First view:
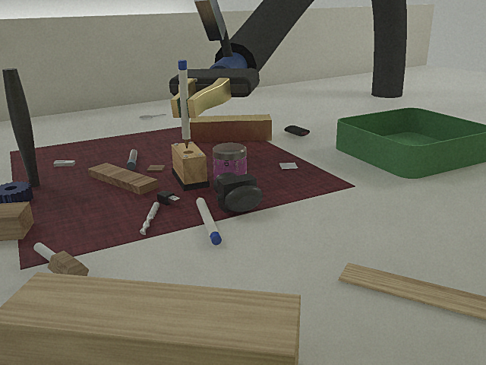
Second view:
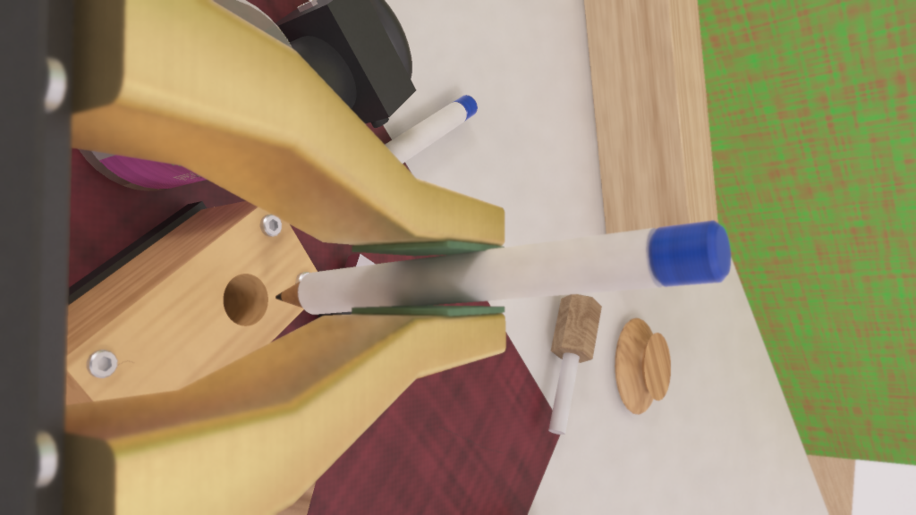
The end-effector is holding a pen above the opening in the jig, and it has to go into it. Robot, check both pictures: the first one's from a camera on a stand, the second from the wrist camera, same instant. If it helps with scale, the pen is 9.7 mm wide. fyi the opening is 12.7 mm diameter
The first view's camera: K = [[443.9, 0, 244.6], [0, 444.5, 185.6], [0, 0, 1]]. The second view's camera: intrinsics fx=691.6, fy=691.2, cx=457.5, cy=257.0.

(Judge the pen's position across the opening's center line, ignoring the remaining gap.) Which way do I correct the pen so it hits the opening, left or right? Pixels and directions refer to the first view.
right

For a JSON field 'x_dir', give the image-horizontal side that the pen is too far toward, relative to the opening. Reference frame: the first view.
left

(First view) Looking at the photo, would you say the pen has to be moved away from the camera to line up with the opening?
Yes

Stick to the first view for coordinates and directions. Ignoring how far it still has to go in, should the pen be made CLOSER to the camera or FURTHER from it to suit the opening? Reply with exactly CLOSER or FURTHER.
FURTHER

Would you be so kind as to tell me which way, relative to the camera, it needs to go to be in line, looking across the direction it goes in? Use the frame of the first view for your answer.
Away from the camera

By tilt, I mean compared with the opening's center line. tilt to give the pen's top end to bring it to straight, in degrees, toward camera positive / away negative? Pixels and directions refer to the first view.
-3°
